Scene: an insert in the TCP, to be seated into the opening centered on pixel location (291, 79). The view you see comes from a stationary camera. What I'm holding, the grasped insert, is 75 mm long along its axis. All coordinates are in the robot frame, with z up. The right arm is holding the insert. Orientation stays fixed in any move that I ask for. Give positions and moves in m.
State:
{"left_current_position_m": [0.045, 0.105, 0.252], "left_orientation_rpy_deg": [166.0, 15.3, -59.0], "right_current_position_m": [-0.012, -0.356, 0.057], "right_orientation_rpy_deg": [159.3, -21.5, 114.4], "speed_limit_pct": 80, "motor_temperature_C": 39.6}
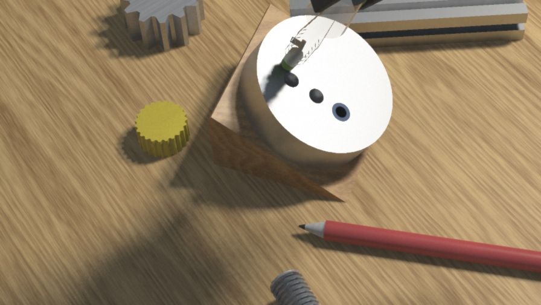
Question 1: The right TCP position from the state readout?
[-0.012, -0.356, 0.057]
